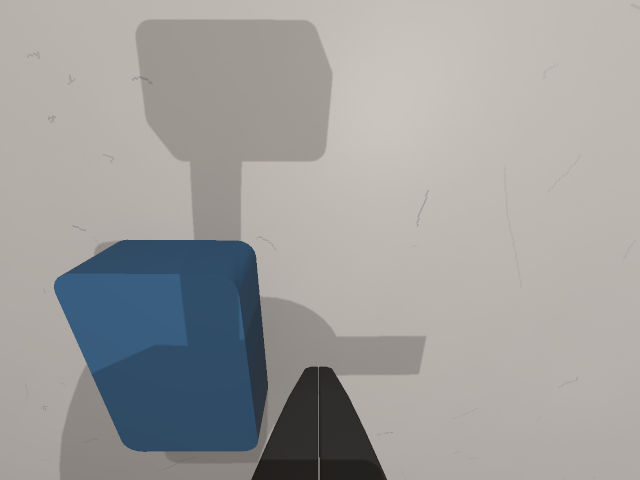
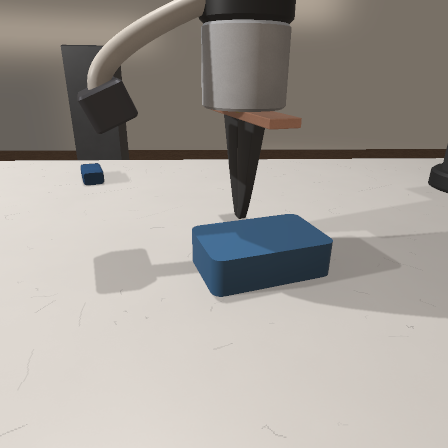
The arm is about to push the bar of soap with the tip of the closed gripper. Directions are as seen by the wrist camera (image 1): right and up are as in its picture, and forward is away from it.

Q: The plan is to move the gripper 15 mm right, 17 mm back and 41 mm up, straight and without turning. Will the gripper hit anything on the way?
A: No.

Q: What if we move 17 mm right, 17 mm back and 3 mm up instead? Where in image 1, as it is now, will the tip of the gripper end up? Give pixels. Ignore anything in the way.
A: (369, 387)

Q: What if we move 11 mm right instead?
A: (347, 371)
